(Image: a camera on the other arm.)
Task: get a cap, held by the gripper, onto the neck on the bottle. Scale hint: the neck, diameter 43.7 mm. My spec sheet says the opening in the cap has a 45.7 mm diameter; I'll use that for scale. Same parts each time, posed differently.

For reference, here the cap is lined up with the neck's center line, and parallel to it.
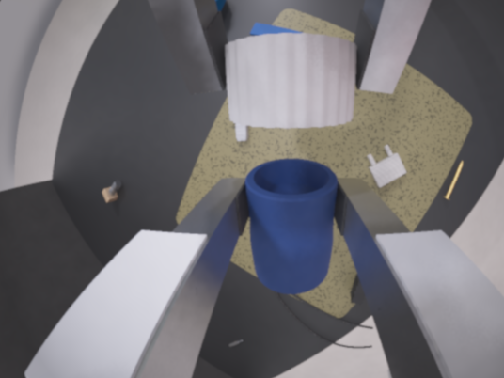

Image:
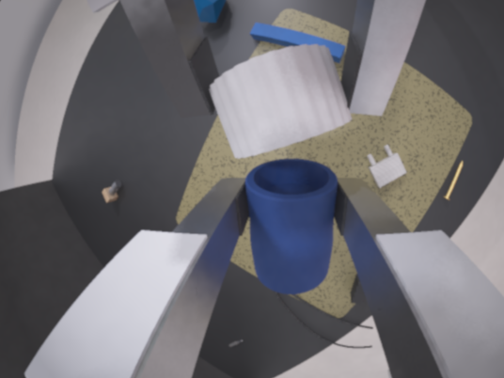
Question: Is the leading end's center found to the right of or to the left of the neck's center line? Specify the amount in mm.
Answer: 0.5 mm right

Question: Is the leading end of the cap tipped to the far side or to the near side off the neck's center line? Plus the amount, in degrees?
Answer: 10° to the near side
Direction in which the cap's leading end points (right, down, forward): [0.32, 0.88, 0.36]
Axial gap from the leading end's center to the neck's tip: 20.3 mm

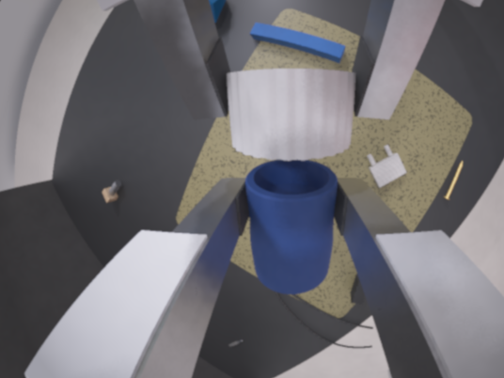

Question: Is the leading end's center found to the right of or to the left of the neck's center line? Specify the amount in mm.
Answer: 0.0 mm

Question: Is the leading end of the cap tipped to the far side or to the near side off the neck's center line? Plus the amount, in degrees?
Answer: 0°
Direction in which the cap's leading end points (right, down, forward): [0.00, 0.85, 0.53]
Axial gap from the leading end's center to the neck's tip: 17.9 mm
